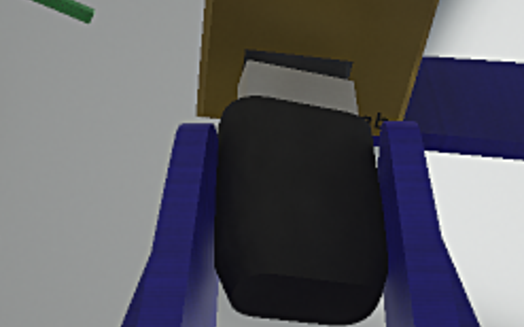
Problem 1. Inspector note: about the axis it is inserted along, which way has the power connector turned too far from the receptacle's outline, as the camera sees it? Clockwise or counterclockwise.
clockwise
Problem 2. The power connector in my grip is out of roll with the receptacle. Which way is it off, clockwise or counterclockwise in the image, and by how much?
Clockwise, by 9°.
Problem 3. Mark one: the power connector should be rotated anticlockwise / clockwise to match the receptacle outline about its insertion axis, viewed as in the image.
anticlockwise
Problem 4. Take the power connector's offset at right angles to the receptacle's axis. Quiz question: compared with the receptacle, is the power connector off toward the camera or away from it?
Toward it
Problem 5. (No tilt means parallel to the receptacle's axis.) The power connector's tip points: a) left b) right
a
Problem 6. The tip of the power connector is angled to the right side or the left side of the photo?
It is angled to the left side.
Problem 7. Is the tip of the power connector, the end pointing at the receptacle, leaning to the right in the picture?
No
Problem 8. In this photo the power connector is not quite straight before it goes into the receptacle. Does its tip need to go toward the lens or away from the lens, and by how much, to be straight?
Away from the lens, 4°
